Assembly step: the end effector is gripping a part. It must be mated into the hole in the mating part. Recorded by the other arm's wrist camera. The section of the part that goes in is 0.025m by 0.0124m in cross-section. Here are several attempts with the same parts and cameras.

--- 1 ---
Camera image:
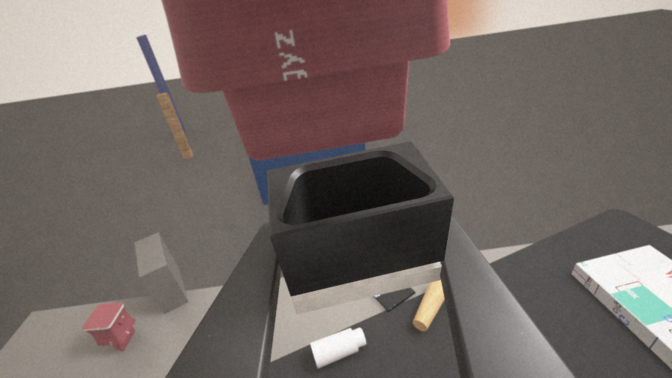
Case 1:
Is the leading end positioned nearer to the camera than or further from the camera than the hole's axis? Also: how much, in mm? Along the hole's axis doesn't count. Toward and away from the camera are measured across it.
Nearer, 0.5 mm
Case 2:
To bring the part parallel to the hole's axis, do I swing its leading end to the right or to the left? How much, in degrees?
Right, 1°
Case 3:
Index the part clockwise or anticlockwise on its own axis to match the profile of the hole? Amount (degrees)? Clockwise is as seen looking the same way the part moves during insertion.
Anticlockwise, 3°
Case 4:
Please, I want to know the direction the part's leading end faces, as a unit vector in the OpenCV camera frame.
[0.09, 0.68, 0.73]

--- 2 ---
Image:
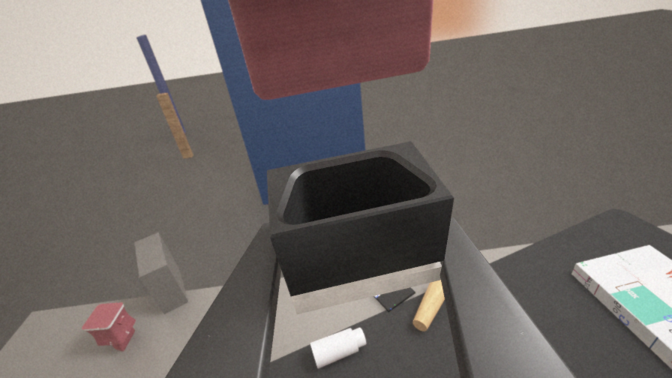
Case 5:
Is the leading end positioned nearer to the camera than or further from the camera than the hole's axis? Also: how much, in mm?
Nearer, 0.1 mm
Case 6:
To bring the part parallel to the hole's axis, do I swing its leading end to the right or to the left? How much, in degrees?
0°
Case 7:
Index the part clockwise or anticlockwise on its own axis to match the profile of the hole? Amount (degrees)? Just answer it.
0°
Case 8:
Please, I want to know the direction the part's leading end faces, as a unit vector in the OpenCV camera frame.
[0.11, 0.77, 0.63]

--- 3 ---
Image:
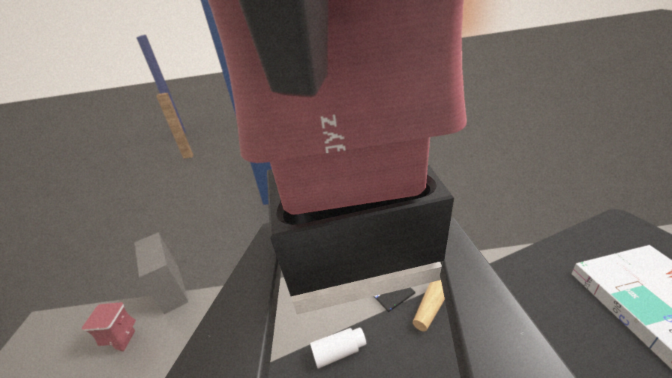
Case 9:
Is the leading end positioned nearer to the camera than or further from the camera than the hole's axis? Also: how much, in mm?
Nearer, 2.3 mm
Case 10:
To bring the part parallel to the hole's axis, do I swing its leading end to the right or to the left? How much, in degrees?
0°
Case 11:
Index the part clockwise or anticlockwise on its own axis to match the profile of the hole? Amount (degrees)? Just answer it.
Anticlockwise, 5°
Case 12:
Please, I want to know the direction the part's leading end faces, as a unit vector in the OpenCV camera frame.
[0.11, 0.77, 0.63]

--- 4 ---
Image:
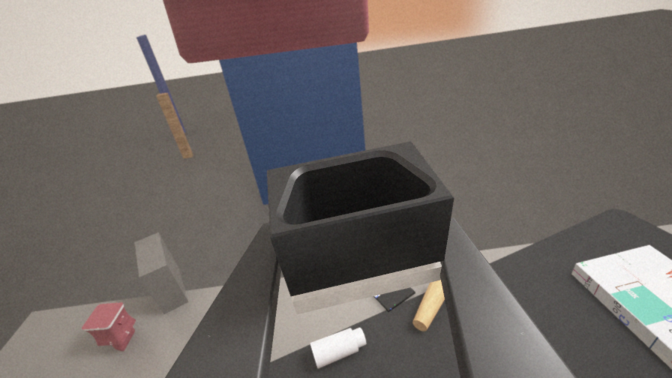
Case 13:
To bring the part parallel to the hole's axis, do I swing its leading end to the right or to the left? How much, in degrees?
Right, 2°
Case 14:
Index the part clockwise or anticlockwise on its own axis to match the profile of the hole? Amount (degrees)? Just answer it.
Clockwise, 1°
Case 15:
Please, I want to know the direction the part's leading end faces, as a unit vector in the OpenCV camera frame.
[0.10, 0.87, 0.48]

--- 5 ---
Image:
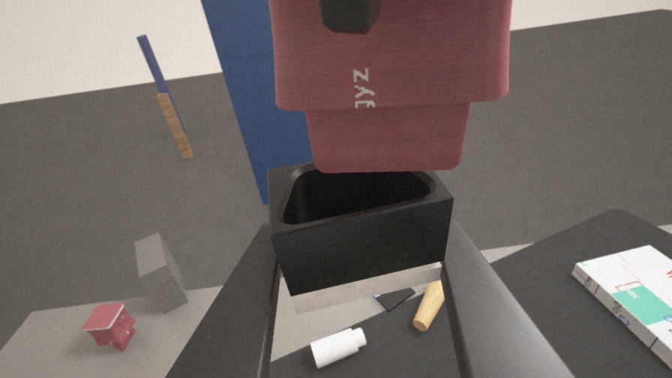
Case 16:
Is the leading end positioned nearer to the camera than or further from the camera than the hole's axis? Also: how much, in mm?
Further, 1.7 mm
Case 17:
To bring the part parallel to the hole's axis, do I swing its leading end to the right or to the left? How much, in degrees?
0°
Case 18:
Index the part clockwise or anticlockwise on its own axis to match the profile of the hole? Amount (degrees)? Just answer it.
Anticlockwise, 17°
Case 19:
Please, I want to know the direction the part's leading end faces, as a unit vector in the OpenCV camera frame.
[0.10, 0.75, 0.65]

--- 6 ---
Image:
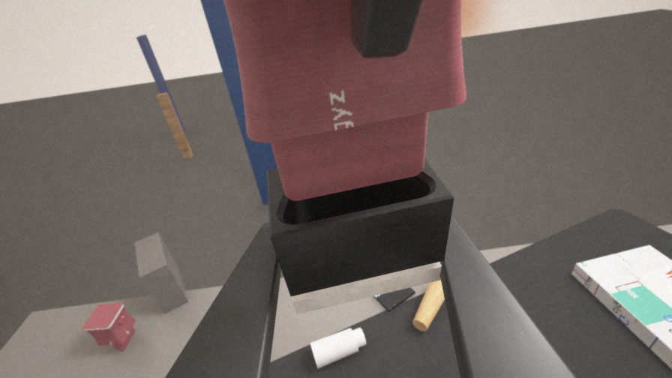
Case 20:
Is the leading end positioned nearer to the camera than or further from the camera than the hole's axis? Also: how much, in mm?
0.0 mm
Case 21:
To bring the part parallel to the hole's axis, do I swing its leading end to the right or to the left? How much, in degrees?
0°
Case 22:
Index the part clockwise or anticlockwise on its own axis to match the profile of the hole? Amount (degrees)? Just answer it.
0°
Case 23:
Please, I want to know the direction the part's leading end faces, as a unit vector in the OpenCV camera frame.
[0.11, 0.77, 0.63]

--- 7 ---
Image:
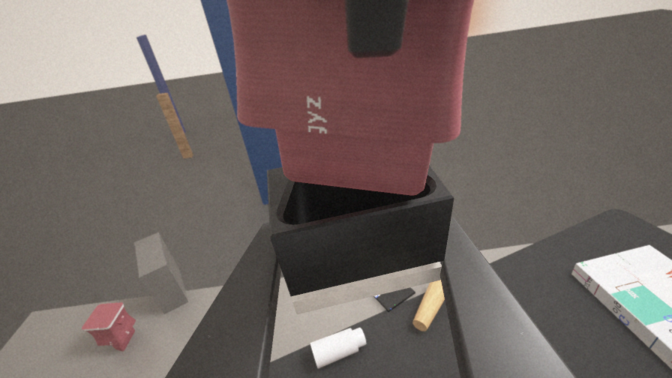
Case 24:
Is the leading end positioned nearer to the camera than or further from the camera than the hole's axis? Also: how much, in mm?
Further, 0.2 mm
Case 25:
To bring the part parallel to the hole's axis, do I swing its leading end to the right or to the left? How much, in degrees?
Right, 4°
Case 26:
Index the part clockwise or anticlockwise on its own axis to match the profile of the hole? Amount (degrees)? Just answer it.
Anticlockwise, 23°
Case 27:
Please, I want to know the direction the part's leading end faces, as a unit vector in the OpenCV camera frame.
[0.03, 0.73, 0.68]

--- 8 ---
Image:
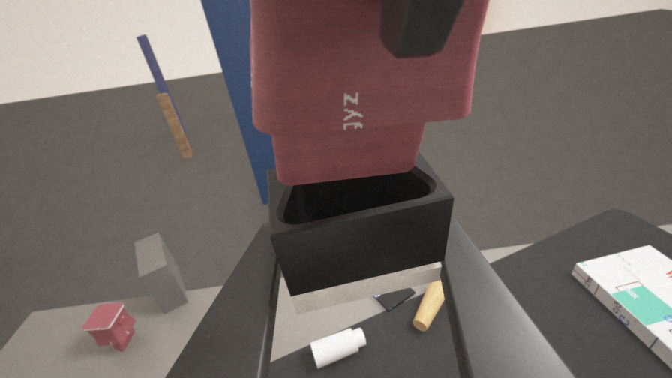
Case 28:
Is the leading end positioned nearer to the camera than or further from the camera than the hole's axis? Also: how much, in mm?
Further, 1.8 mm
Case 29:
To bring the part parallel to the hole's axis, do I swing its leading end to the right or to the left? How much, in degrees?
Right, 8°
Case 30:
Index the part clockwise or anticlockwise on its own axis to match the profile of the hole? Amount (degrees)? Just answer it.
0°
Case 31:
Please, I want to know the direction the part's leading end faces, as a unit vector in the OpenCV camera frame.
[-0.03, 0.71, 0.71]
